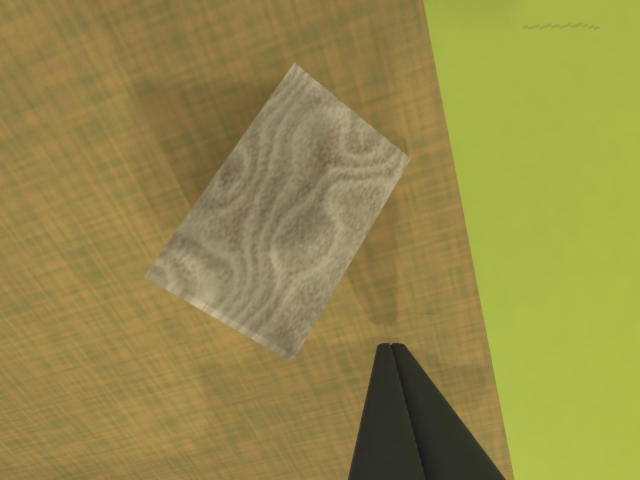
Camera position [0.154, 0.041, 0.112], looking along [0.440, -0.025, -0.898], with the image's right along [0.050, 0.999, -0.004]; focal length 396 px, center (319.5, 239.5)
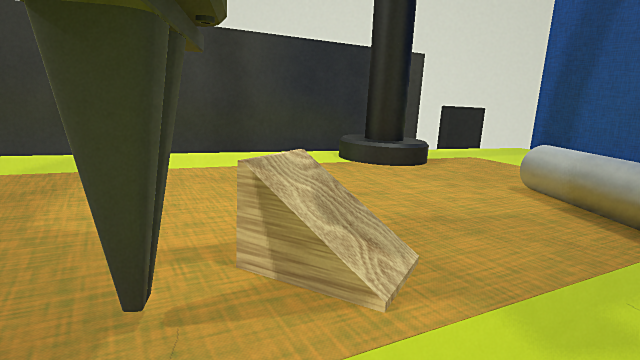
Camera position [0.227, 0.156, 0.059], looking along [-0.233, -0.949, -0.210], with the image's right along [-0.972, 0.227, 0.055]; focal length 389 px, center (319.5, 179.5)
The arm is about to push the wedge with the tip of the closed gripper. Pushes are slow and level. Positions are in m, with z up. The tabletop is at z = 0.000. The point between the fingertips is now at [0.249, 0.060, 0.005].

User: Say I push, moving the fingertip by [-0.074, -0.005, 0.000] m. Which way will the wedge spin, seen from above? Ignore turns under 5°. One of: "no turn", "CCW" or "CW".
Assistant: CCW

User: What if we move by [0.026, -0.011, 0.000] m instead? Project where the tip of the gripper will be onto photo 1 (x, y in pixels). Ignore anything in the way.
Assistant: [360, 401]

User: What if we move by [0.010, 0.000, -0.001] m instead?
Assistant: [389, 365]

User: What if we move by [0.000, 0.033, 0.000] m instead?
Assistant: [487, 343]

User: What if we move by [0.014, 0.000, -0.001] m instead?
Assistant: [389, 376]

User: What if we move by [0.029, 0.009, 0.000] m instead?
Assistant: [411, 405]

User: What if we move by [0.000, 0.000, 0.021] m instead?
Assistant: [401, 396]
